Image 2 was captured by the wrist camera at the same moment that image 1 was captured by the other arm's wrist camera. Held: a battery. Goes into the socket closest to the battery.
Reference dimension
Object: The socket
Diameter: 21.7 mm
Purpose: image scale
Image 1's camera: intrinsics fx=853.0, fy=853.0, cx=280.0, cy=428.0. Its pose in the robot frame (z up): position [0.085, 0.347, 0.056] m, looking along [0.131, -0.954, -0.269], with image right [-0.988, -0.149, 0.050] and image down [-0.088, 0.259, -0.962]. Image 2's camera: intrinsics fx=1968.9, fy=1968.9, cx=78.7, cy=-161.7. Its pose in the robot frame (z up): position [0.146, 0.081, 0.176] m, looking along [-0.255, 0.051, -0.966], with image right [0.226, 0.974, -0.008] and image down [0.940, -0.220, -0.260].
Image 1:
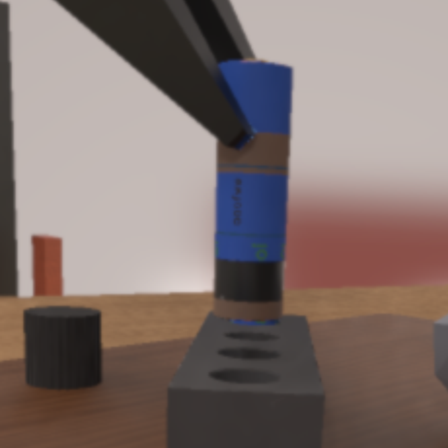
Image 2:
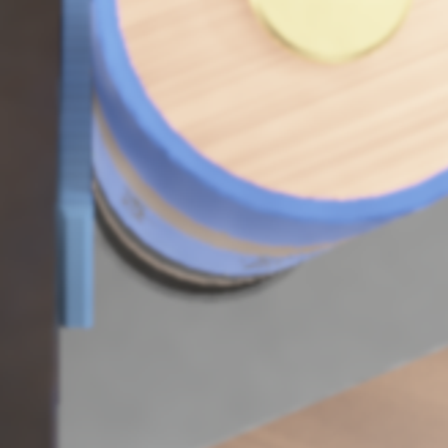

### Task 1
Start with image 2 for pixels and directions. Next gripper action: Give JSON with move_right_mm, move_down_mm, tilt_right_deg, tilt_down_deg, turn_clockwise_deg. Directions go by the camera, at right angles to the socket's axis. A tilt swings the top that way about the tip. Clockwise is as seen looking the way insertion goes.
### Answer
{"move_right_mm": -0.1, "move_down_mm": -0.1, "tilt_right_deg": 0, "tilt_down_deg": 0, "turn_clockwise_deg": 0}
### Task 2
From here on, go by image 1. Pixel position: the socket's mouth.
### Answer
[245, 375]
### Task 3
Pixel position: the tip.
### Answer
[247, 316]
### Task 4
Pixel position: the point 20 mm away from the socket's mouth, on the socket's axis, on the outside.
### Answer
[248, 310]
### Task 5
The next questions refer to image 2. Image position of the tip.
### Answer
[219, 147]
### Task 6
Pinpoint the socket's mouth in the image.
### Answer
[206, 169]
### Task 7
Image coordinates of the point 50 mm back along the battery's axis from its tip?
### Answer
[283, 51]
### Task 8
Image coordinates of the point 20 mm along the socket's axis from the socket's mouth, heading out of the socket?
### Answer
[220, 144]
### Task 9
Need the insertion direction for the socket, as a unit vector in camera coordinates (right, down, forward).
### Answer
[0.01, 0.26, 0.97]
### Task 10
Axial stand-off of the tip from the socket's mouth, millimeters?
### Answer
18.3 mm
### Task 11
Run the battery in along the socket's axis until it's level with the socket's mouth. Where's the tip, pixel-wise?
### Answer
[207, 170]
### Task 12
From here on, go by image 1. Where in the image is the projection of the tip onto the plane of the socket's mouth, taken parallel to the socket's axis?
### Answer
[245, 375]
